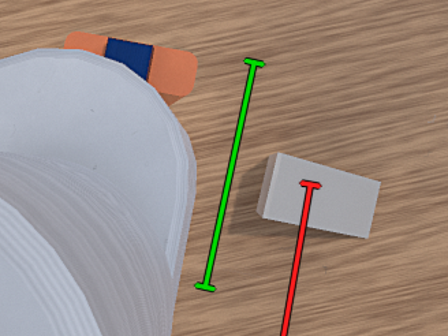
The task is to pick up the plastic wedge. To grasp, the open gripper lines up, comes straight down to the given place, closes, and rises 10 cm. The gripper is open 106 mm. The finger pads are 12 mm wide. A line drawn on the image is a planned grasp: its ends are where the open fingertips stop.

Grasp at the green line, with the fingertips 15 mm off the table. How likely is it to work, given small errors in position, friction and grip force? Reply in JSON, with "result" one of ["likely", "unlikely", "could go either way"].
{"result": "unlikely"}
